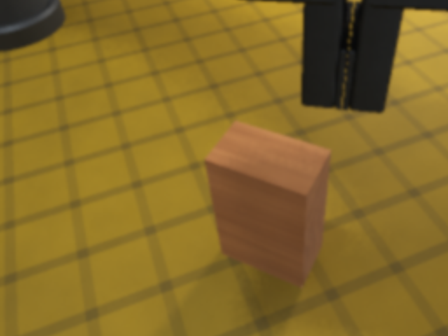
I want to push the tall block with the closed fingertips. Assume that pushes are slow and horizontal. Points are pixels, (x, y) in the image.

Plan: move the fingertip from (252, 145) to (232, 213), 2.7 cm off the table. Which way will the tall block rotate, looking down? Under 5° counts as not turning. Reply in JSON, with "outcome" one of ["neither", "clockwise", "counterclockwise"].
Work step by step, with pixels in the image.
In the image, it goes mostly down.
The center of mass is at (270, 207). Projected to the push's height, it's at (270, 219).
The push's line passes left of the center of mass.
Pushing down, left of the center of mass, turns it counterclockwise.
Answer: {"outcome": "counterclockwise"}
